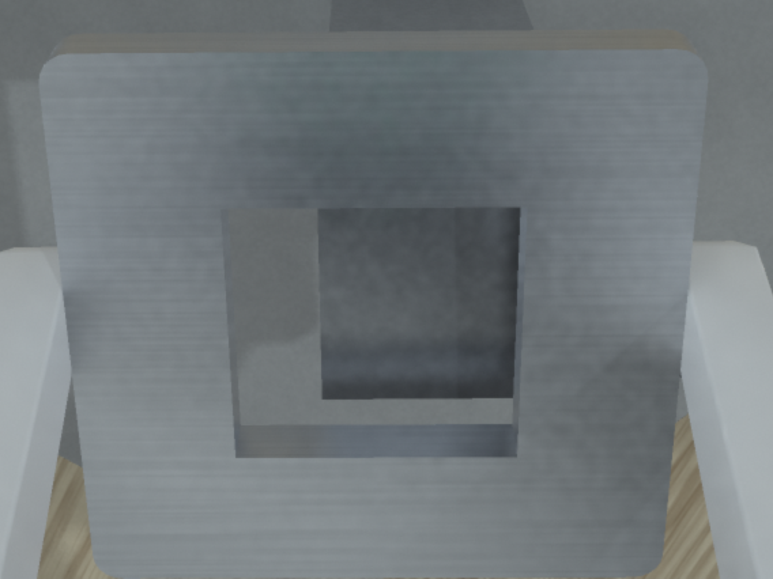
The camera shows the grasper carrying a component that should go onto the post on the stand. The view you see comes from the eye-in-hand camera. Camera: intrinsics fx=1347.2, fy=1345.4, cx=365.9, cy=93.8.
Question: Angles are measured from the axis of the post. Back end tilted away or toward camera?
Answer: away
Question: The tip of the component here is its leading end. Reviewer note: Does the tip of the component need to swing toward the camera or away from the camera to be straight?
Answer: The tip needs to swing 3° away from the camera.
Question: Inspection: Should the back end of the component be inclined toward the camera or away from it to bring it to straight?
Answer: The back end should be inclined 3° toward the camera.
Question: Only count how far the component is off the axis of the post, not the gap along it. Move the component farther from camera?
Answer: Yes
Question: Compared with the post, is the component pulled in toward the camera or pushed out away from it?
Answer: Pulled in
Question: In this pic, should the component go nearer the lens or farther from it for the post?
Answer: Farther
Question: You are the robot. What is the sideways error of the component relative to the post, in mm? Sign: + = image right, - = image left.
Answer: -6.7 mm
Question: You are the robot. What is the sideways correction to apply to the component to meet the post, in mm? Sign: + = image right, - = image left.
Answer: +6.7 mm
